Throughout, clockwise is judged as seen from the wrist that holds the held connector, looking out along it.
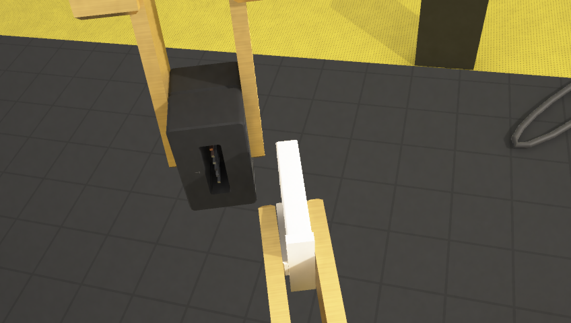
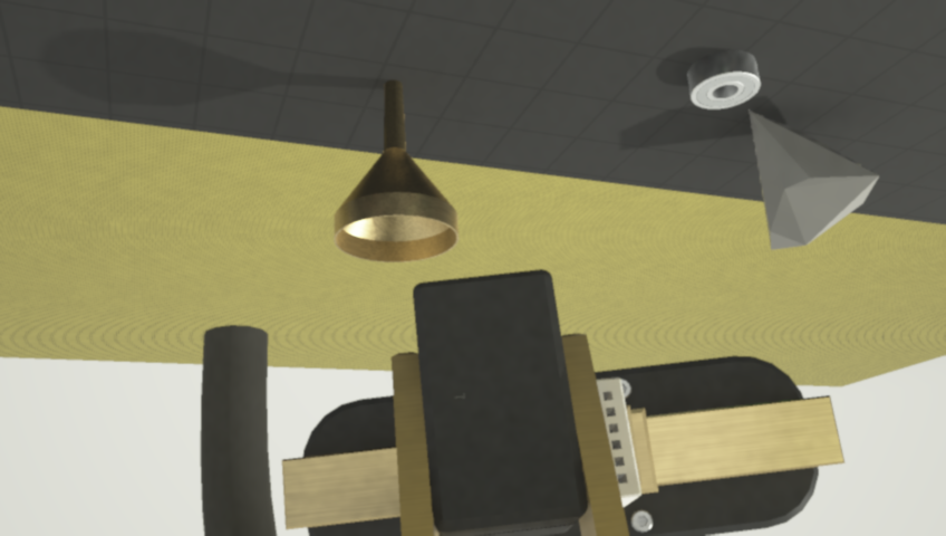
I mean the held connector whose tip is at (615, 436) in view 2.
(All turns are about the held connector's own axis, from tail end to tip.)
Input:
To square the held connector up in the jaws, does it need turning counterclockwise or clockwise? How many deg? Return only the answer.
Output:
0°
